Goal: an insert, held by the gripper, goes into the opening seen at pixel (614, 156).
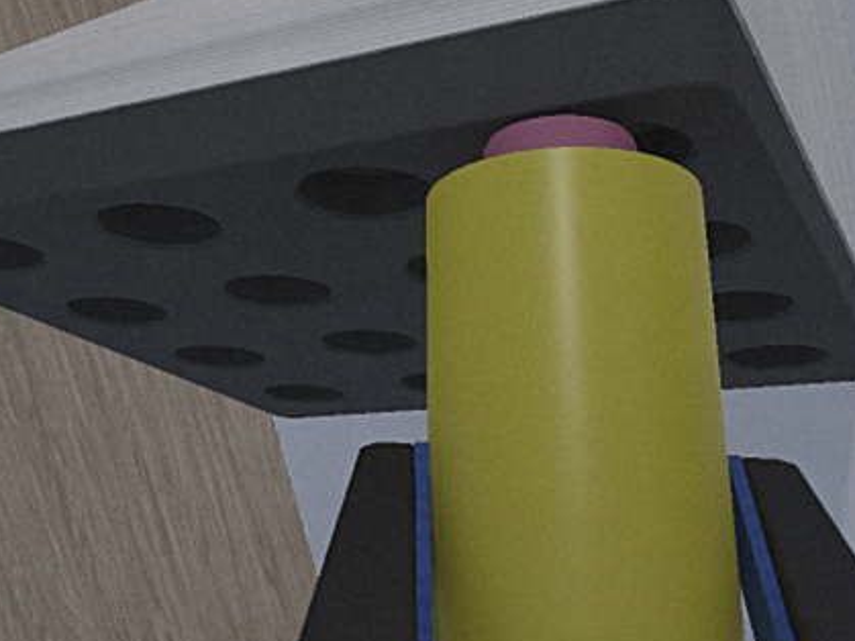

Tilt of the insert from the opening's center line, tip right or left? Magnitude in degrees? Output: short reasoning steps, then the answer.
Tip at (558, 146)
50 mm back along its center line: (577, 523)
If it were straight, that would be at (569, 523)
The difference has a component of 8.4 px right
At about 8.42 px/mm, that's 8.4 / 8.42 = 1.0 mm
Its rear end leans asin(1.0 / 50) = 1° that way, so its tip points left
Final answer: left, 1 degree
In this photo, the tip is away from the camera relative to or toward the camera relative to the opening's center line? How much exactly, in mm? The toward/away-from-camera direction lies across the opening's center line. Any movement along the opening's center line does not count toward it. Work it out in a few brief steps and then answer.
Tip at (558, 146), opening at (614, 156)
Gap along the axis ≈ 4.0 mm
Pushed straight in, it lands at (558, 119)
Its miss has a component of 39.2 px toward the camera
Scale that way ≈ 2.91 px/mm
Offset = 39.2 / 2.91 = 13.5 mm
Final answer: toward, 13.5 mm
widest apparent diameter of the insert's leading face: 144 px
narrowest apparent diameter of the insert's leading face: 58 px
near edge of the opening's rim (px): (614, 124)
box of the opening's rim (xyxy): [538, 124, 692, 185]
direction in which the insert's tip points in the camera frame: [0.03, -0.92, 0.39]
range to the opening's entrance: 18.8 cm
